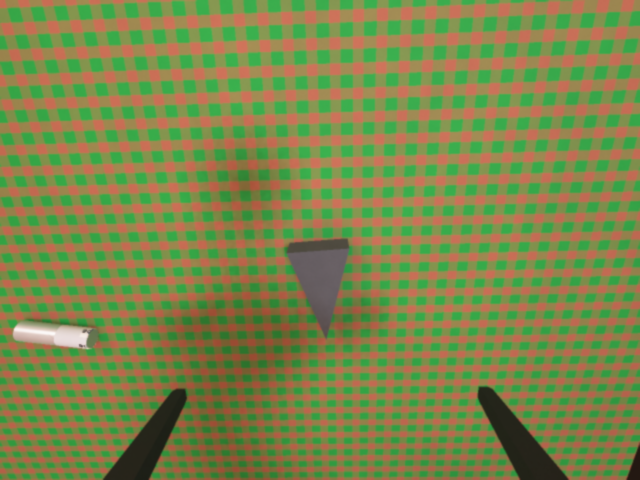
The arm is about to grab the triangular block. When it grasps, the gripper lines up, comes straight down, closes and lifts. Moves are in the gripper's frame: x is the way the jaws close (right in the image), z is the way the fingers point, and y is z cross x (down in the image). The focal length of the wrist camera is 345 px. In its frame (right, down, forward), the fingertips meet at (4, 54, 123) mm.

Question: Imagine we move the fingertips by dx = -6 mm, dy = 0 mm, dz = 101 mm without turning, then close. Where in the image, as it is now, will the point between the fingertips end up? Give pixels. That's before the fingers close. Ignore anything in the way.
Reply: (319, 273)

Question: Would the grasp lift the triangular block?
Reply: Yes.

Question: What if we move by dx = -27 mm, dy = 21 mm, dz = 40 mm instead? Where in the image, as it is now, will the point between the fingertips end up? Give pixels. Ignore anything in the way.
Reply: (275, 365)

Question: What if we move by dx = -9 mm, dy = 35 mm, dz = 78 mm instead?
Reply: (315, 342)

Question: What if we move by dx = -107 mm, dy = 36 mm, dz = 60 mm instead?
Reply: (139, 365)

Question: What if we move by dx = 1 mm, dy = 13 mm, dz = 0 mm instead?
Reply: (334, 421)

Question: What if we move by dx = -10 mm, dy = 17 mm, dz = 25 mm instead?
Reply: (308, 381)

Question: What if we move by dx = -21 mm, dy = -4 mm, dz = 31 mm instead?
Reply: (282, 332)

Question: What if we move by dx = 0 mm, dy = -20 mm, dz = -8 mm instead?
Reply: (330, 360)
